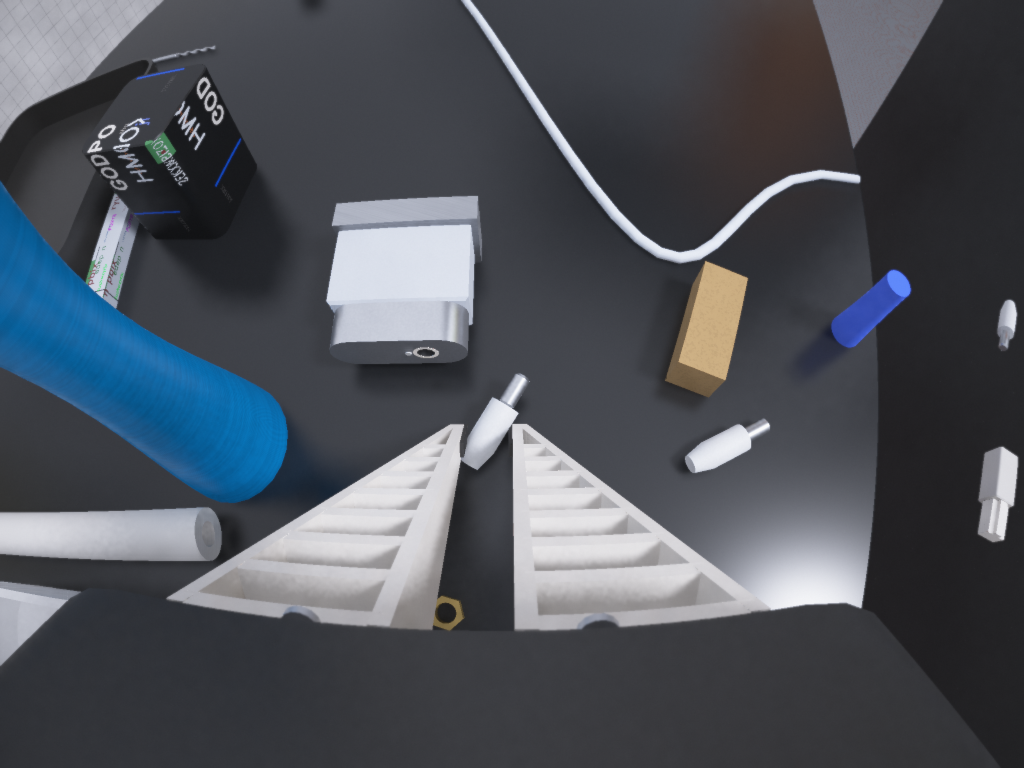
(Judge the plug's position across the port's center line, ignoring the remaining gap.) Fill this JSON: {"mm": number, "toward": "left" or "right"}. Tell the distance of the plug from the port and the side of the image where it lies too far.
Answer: {"mm": 31.3, "toward": "right"}
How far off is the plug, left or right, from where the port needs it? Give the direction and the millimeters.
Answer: 31.3 mm right
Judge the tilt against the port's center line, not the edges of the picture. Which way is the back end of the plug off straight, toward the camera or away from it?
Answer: Away from the camera, by 17°.
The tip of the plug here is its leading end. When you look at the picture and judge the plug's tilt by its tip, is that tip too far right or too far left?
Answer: The tip is too far right.
